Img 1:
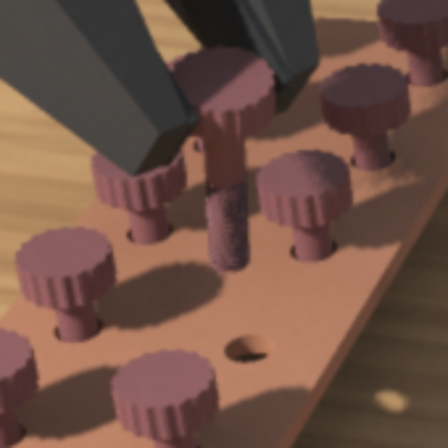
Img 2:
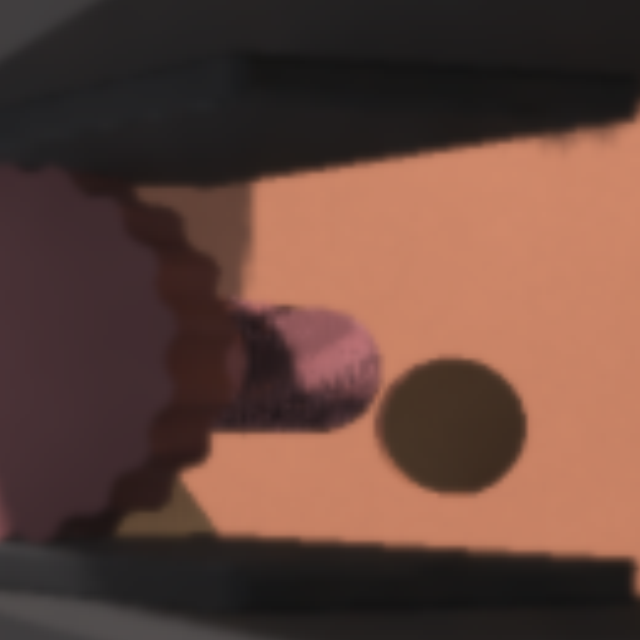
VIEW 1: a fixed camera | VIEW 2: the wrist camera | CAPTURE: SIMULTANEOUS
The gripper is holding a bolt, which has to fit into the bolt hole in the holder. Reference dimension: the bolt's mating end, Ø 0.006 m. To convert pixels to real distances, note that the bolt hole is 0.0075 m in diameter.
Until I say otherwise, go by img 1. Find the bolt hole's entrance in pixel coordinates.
(249, 348)
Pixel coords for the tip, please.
(229, 260)
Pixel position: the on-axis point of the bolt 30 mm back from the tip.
(222, 97)
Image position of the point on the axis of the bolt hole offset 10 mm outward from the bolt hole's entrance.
(240, 292)
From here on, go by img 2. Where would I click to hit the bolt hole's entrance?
(449, 427)
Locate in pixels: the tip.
(321, 371)
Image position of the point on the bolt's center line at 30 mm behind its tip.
(31, 355)
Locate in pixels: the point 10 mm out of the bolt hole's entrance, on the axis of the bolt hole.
(425, 428)
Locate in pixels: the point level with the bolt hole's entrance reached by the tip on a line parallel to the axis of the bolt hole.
(378, 376)
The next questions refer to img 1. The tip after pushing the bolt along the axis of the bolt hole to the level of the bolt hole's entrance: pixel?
(247, 365)
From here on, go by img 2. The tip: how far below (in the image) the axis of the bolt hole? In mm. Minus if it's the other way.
-2.7
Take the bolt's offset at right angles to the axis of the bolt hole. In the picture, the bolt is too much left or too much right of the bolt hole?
Too much left
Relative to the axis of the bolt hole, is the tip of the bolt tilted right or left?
right
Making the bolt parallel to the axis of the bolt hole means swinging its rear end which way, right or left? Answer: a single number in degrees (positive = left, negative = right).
-11.3
